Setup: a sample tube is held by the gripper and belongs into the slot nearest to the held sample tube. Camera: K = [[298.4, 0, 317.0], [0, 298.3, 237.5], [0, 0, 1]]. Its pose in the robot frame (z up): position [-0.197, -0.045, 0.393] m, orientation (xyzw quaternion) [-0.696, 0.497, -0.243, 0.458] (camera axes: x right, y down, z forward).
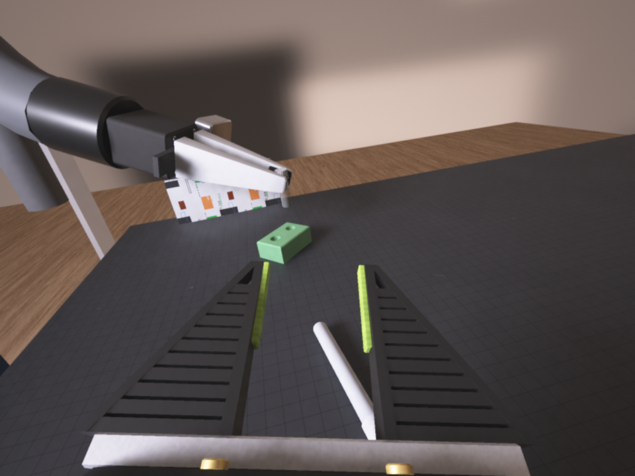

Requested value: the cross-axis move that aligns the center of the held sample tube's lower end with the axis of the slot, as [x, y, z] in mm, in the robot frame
[-0.2, 1.4, 0.0]
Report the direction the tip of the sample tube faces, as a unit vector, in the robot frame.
[0.04, 0.01, -1.00]
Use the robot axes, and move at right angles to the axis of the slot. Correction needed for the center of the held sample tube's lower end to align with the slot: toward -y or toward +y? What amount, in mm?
1.4 mm +y
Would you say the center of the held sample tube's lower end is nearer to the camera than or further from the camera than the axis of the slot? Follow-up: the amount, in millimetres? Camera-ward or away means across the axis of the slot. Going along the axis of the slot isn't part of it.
Unclear from this view: probably between 7.0 mm nearer and 5.0 mm further. I'd look again from closer, or from another side.
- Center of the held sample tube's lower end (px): [287, 205]
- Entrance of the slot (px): [290, 228]
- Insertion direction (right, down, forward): [0.12, 0.88, 0.46]
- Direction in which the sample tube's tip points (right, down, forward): [0.13, 0.86, 0.50]
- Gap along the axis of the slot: 26.3 mm
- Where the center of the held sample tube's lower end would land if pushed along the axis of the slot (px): [291, 228]
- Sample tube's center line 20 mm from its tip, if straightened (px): [284, 187]
